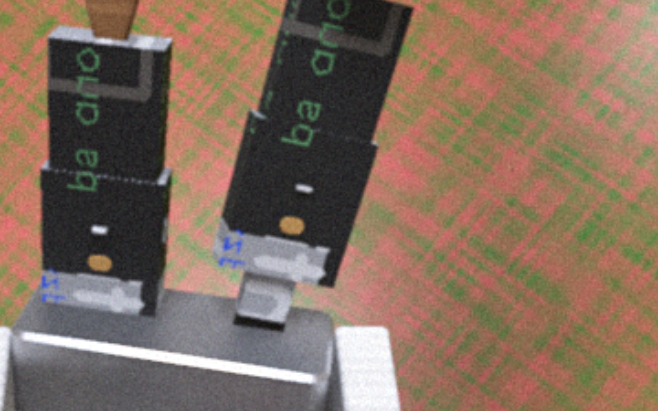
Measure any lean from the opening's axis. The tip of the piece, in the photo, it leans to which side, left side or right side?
left
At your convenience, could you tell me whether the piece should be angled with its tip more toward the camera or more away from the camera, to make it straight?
Away
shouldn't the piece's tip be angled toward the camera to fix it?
no
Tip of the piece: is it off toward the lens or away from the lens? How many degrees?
Toward the lens, 12°
